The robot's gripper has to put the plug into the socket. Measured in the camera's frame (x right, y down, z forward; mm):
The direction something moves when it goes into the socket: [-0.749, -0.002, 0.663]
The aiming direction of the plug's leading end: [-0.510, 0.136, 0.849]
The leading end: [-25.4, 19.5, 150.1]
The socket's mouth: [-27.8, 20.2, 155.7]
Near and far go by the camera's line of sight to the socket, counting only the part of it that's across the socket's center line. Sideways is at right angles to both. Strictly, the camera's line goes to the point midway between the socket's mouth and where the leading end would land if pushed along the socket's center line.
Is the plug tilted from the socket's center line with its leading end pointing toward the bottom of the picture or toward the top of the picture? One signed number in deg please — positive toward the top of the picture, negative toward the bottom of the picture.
-4
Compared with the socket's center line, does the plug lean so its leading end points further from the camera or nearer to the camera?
Further
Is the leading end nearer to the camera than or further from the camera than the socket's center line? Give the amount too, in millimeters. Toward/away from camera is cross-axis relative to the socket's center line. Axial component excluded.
3 mm nearer
